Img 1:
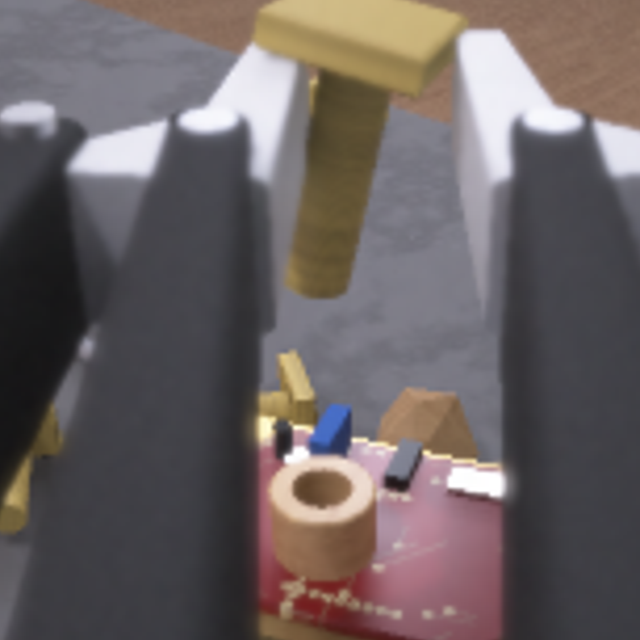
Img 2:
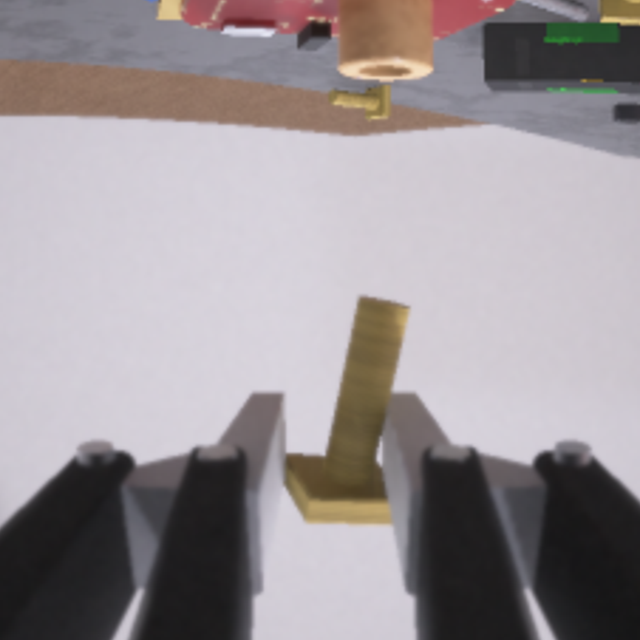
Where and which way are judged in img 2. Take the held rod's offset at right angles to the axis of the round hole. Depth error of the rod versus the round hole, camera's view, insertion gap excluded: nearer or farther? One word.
nearer
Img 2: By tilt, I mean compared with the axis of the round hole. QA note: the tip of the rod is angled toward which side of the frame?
Right
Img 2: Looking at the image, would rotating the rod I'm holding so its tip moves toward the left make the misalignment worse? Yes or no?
No
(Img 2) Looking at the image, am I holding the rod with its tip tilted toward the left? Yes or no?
No
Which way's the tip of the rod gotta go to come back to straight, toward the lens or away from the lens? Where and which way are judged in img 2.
Toward
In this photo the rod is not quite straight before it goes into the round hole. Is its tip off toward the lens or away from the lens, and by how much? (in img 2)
Away from the lens, 2°
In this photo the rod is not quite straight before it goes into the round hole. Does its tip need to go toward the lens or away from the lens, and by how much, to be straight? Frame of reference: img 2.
Toward the lens, 2°
